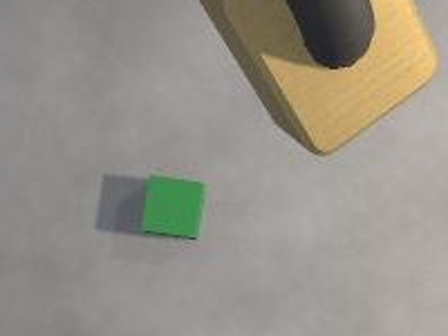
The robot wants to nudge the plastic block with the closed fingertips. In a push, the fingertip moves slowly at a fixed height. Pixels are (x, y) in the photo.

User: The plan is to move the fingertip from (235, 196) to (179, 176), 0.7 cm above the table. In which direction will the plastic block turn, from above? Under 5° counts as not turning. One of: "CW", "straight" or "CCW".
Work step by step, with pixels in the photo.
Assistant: In the photo, it goes mostly left.
The center of mass is at (174, 208).
The push's line passes above the center of mass.
Pushing left, above the center of mass, turns it counterclockwise.
Answer: CCW
